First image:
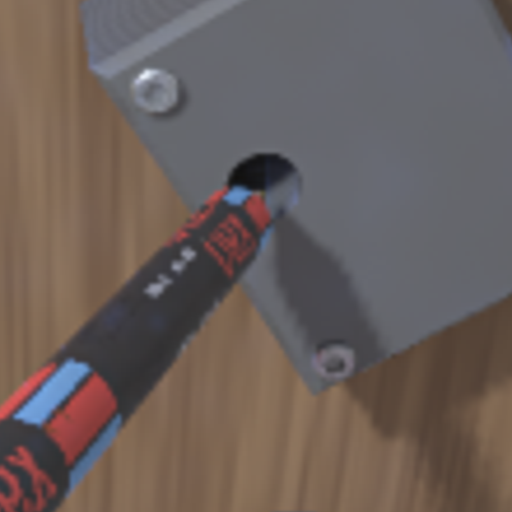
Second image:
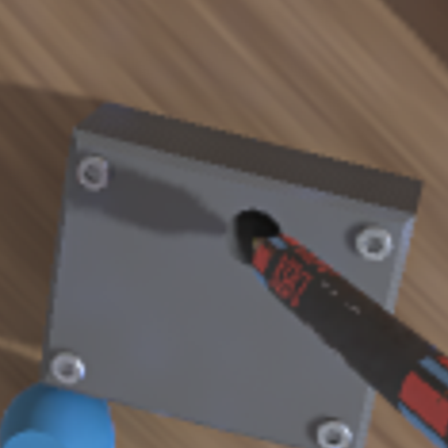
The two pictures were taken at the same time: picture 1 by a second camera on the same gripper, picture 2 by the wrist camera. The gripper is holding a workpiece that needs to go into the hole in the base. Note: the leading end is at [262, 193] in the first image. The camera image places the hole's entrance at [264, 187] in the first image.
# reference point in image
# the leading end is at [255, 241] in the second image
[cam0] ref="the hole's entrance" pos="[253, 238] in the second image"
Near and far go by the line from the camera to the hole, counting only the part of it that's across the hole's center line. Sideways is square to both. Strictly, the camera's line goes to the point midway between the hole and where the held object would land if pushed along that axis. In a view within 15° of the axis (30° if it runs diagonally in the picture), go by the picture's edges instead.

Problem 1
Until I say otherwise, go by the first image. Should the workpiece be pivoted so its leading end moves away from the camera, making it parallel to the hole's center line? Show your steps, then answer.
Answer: Leading end at [262, 193]
50 mm back along its center line: [154, 317]
If it were straight, that would be at [333, 450]
The difference has a component of 144.4 px towards the camera
At about 8.27 px/mm, that's 144.4 / 8.27 = 17.5 mm
Its rear end leans asin(17.5 / 50) = 20° that way, so its leading end points away from the camera
=> No
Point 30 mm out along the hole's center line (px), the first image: [304, 325]
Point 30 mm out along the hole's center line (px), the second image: [216, 306]
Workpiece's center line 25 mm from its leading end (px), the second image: [300, 280]
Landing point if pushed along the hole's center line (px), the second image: [257, 237]
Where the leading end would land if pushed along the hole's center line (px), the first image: [260, 185]
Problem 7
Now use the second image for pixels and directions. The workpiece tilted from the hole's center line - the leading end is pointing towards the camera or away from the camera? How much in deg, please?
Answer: Away, 18 degrees
